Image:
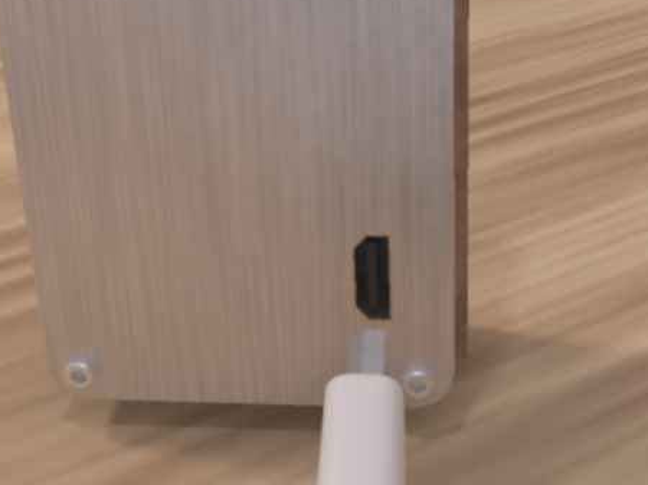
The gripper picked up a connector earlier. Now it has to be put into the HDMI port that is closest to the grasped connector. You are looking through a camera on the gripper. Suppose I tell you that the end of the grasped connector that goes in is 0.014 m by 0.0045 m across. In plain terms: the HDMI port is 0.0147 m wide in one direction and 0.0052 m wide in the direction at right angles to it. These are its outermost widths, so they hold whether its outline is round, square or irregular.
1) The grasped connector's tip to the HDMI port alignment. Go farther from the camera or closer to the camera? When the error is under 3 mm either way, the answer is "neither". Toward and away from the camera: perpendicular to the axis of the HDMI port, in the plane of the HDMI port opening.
neither
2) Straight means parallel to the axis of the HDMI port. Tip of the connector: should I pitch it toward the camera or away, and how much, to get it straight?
Away, 7°
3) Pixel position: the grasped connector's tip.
(369, 368)
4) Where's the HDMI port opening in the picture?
(372, 278)
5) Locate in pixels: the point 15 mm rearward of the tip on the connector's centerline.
(364, 469)
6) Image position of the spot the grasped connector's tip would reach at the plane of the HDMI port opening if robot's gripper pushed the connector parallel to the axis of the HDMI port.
(375, 265)
